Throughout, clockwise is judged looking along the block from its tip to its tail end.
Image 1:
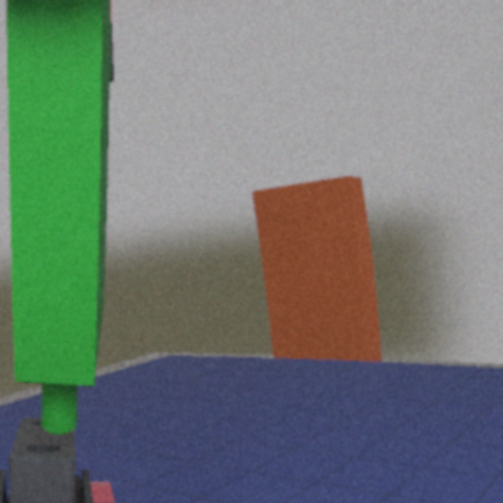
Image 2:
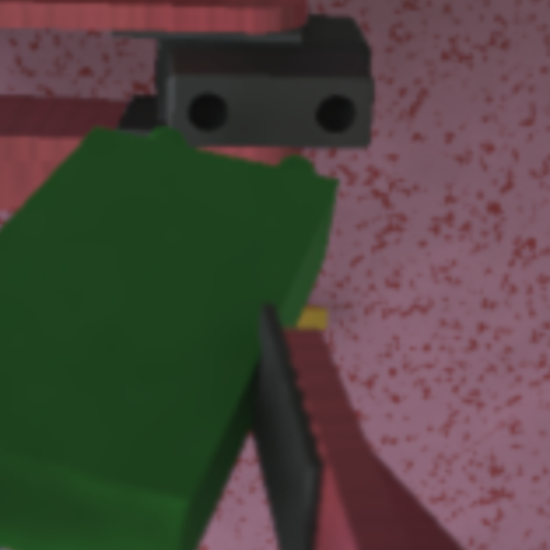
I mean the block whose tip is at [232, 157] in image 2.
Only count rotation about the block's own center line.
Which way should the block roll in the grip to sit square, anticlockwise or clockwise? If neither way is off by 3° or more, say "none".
clockwise
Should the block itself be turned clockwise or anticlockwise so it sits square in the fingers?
clockwise
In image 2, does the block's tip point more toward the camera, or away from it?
away
